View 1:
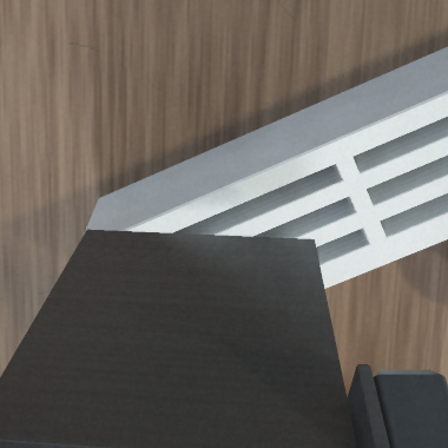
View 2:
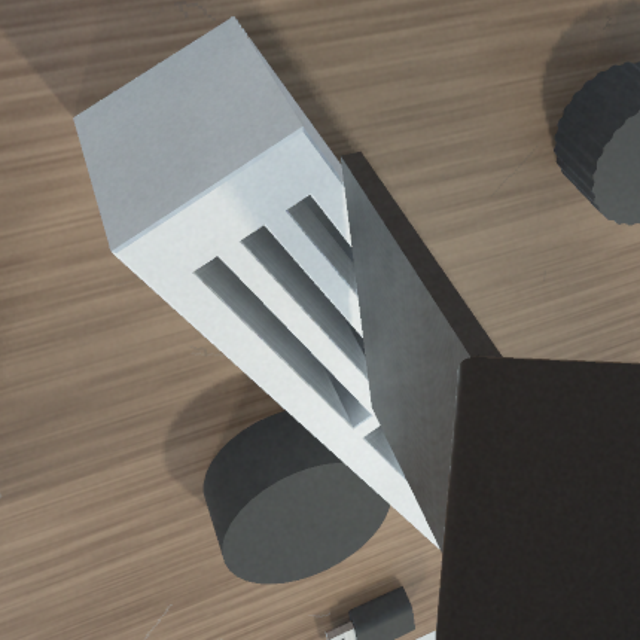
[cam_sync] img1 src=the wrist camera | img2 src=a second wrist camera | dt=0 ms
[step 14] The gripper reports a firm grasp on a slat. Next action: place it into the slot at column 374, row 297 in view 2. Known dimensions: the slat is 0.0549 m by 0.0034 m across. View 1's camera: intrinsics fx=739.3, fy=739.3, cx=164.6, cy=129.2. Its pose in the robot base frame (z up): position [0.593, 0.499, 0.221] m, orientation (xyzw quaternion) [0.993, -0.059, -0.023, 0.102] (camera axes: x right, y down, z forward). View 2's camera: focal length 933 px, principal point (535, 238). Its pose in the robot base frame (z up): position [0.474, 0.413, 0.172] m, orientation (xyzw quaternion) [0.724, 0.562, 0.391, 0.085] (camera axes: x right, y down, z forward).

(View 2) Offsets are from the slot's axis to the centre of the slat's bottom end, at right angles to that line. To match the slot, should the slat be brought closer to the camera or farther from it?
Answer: Farther
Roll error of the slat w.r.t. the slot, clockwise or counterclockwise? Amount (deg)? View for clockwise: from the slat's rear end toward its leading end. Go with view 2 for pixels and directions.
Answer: Clockwise, 25°
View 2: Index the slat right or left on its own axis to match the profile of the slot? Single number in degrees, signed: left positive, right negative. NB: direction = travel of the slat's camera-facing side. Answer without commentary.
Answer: +25
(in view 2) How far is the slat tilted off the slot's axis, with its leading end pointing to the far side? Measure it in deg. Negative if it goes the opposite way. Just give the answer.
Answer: +5
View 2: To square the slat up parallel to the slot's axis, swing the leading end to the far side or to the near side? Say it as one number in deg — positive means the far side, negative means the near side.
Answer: -5
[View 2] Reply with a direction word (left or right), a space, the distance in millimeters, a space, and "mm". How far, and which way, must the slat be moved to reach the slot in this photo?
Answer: right 0.7 mm
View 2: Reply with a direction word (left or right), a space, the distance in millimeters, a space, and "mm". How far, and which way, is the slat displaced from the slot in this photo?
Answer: left 0.7 mm
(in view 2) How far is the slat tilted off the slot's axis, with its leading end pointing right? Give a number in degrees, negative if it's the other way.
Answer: +1
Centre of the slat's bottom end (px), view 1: (198, 240)
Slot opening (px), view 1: (234, 216)
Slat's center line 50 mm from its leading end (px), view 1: (178, 349)
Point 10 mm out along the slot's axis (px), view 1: (236, 230)
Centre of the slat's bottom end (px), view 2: (366, 290)
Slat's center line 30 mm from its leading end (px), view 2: (426, 398)
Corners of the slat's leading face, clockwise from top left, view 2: (340, 155), (360, 150), (388, 401), (371, 407)
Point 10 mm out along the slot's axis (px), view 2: (394, 330)
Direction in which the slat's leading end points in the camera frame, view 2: [-0.44, -0.50, 0.74]
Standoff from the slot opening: 7.3 mm
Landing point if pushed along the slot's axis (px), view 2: (352, 266)
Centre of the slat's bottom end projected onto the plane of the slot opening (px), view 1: (198, 230)
